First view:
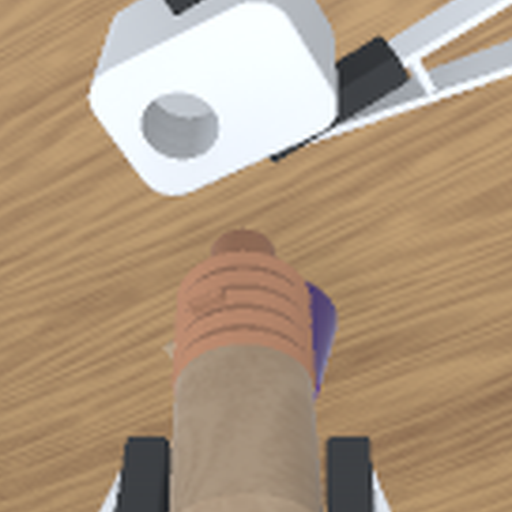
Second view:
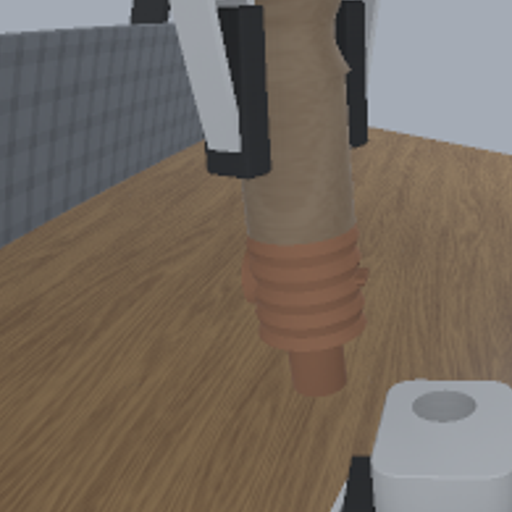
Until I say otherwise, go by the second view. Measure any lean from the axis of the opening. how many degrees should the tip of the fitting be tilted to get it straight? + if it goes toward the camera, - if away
+2.0°
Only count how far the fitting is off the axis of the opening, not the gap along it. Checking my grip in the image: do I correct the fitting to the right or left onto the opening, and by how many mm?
Right, 23 mm
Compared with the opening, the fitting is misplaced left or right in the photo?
Left
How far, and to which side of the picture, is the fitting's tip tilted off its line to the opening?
1.5° to the right
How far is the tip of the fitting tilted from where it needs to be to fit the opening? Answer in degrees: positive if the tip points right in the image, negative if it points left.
+1.5°
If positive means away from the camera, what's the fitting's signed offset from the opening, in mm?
+7 mm
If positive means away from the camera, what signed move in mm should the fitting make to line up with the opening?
-7 mm
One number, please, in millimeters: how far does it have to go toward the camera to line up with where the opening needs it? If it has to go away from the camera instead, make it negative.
+7 mm
